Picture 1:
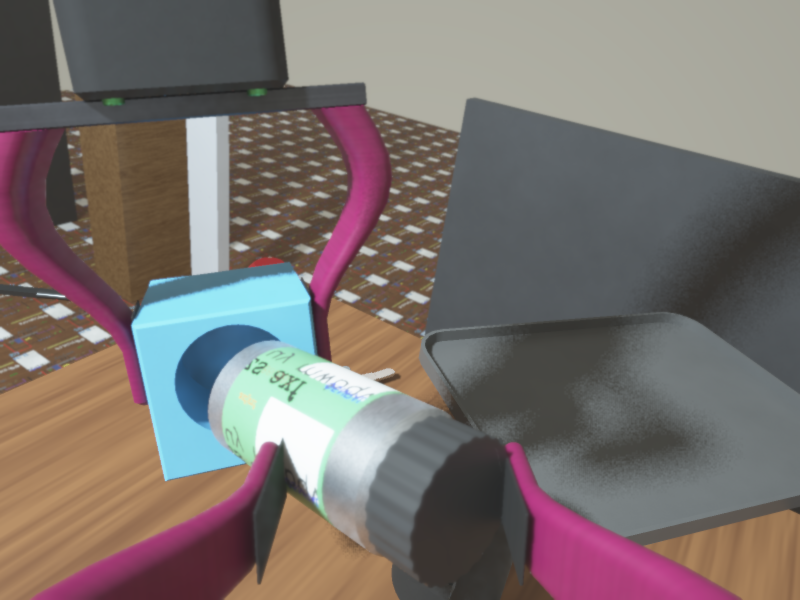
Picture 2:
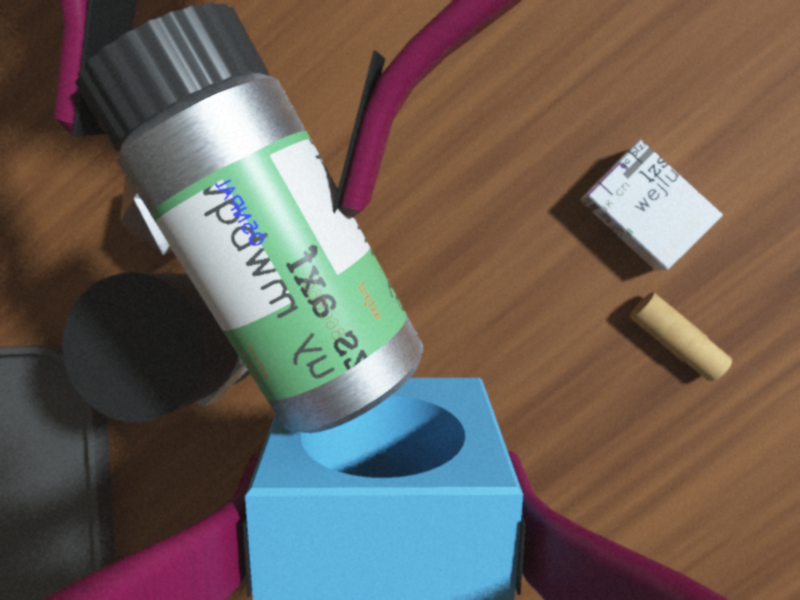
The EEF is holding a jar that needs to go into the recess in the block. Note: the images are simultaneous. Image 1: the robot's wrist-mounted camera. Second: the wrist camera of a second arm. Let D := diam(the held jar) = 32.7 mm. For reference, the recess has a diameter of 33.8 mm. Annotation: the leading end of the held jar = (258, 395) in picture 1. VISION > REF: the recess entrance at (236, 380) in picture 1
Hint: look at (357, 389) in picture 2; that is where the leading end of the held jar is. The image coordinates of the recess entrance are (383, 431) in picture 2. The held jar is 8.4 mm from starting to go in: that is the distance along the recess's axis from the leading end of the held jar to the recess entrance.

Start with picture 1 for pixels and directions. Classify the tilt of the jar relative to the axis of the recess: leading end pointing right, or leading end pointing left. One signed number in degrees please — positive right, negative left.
-28

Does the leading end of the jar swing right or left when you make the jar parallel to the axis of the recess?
right

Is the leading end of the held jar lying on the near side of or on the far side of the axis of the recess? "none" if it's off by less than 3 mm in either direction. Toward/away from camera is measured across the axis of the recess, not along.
none

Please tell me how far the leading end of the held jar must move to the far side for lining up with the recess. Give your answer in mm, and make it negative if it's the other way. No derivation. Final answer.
-2.1

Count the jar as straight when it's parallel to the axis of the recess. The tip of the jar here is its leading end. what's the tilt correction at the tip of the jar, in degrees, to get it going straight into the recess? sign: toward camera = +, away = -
-2°
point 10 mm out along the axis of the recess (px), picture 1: (238, 394)
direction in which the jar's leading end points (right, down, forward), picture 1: [-0.70, -0.20, 0.68]
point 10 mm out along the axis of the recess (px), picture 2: (383, 387)
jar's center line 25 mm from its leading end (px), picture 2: (296, 285)
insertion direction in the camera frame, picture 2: [-0.01, 0.96, 0.29]
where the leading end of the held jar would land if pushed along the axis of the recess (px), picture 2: (357, 426)
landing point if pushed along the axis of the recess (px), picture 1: (257, 384)
